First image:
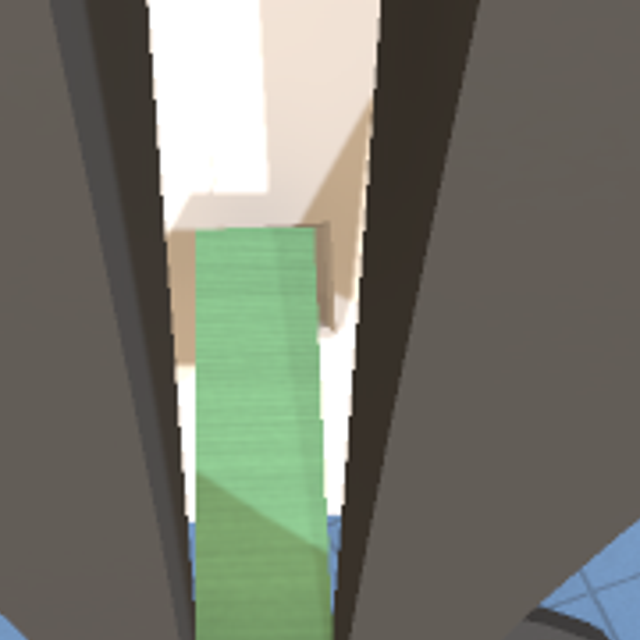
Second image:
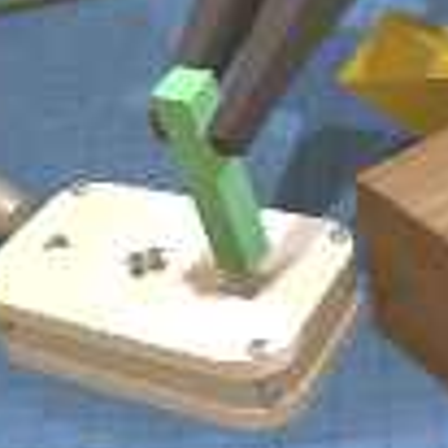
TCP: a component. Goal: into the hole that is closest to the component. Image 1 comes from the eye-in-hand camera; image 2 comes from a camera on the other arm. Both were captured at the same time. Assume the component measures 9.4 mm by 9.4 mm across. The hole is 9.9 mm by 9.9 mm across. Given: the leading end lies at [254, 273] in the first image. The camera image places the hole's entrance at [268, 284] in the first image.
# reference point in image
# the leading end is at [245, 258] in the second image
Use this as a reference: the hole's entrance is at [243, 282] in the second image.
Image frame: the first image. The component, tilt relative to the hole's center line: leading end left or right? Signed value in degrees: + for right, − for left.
-1

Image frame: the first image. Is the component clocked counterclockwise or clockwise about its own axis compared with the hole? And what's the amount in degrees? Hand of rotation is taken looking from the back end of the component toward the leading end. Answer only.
Clockwise, 4°

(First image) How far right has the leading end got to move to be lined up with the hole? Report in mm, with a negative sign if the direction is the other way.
1

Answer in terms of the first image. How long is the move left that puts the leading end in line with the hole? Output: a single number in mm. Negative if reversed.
-1

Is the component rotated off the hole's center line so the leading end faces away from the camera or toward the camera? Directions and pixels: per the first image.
Toward

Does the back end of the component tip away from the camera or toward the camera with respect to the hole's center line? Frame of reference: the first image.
Away

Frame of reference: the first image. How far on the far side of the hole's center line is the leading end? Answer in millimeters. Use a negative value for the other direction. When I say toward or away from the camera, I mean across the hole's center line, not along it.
-4

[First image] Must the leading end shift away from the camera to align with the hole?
Yes
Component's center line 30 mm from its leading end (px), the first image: [261, 570]
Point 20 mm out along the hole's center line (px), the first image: [268, 435]
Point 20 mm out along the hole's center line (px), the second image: [228, 213]
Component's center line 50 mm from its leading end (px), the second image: [185, 96]
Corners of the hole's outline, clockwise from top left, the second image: [235, 266], [271, 273], [252, 299], [215, 291]
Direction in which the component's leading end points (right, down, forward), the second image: [0.26, 0.76, 0.60]
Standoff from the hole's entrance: 4 mm
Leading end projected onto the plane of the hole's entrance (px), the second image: [248, 271]
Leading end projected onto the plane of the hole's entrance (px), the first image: [254, 245]
